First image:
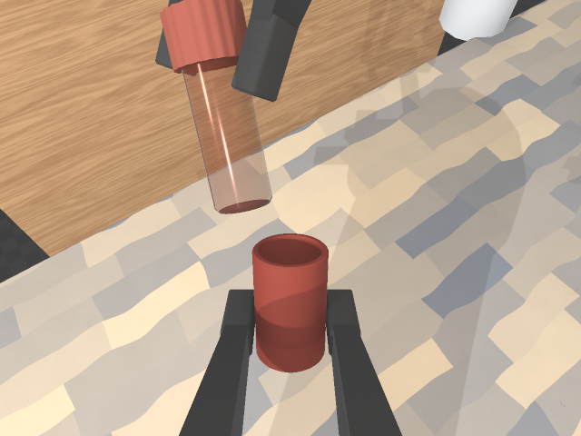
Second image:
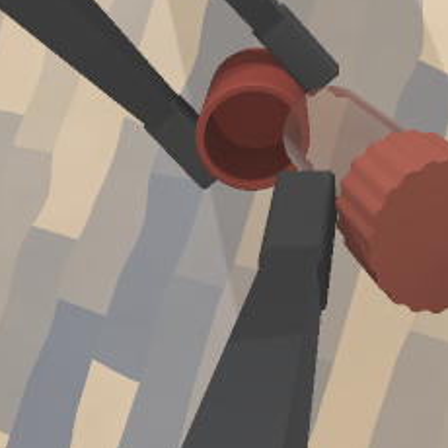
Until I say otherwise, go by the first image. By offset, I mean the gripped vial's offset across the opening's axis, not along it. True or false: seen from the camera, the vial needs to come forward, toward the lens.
True
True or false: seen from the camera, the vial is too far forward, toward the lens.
False
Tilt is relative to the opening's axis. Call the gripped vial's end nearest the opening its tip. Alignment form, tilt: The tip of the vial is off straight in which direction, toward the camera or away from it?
The tip is off straight by 10° toward the camera.
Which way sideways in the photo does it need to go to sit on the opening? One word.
right
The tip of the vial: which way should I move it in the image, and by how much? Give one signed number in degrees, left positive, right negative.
10°
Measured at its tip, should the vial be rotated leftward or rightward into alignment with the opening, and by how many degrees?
Leftward, 10°
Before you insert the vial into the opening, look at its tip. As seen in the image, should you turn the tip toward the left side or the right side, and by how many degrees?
The left side, 10 degrees
